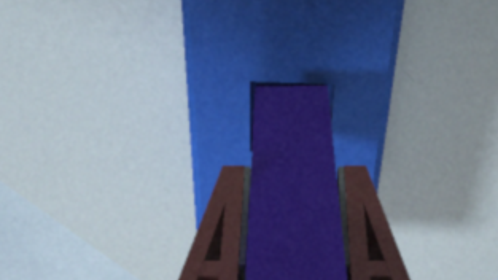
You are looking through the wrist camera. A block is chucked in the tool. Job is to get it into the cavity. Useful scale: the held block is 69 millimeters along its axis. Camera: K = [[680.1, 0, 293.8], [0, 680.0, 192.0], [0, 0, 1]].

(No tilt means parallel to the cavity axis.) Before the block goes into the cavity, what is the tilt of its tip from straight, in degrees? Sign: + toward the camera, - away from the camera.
+3°

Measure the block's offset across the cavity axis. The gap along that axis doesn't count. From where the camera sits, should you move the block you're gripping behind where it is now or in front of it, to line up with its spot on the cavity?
Behind

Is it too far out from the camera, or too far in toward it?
Too far in toward the camera, 6 mm.

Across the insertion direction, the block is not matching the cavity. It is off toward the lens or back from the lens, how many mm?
Toward the lens, 6 mm.
